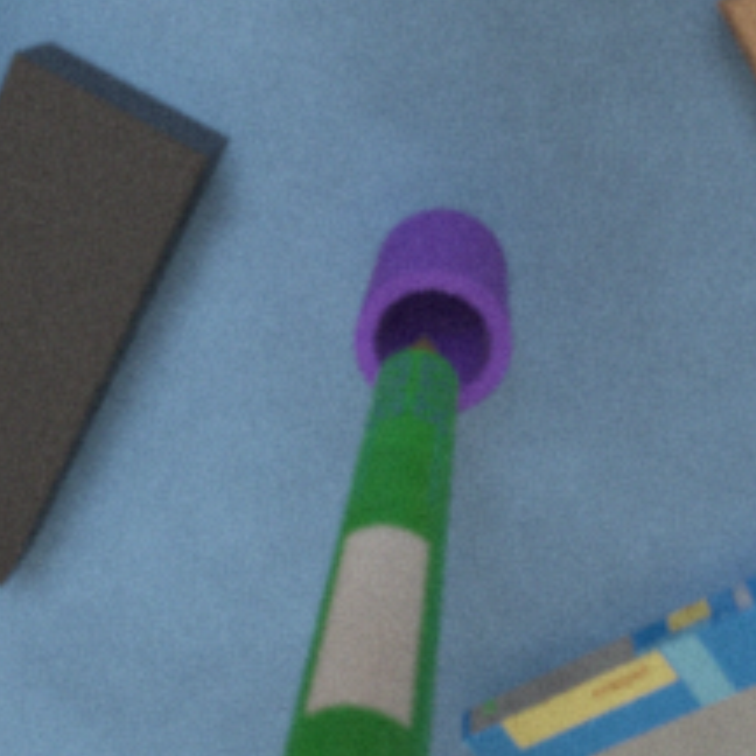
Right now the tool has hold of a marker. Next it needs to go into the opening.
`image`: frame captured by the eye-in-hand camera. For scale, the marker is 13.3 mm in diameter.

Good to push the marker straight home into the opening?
Yes. It's lined up and straight, so slide it straight in.
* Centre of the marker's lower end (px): [424, 339]
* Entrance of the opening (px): [431, 345]
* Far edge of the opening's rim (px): [425, 398]
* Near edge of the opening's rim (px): [438, 290]
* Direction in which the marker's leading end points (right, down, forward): [0.17, -0.35, 0.92]
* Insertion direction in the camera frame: [0.16, -0.35, 0.92]
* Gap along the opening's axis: 2.0 mm
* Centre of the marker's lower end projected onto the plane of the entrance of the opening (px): [425, 335]
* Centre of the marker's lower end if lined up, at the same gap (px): [431, 349]
